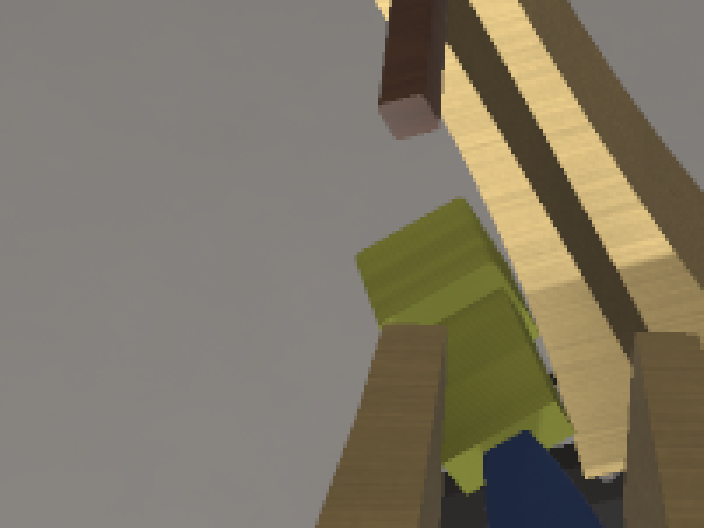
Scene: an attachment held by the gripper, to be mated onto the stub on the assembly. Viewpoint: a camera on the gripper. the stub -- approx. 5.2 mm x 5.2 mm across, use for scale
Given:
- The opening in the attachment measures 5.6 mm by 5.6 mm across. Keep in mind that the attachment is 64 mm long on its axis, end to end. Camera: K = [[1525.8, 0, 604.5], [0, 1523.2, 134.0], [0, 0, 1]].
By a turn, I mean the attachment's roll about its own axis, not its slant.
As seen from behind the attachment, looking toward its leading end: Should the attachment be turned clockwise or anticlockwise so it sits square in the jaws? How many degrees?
25° clockwise
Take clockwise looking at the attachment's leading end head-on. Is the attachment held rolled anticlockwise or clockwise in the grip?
clockwise
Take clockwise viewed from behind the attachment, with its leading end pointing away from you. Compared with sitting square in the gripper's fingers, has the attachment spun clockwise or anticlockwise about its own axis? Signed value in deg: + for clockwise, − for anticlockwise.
-25
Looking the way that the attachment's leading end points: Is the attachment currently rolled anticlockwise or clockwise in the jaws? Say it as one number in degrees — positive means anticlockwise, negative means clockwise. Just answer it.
25
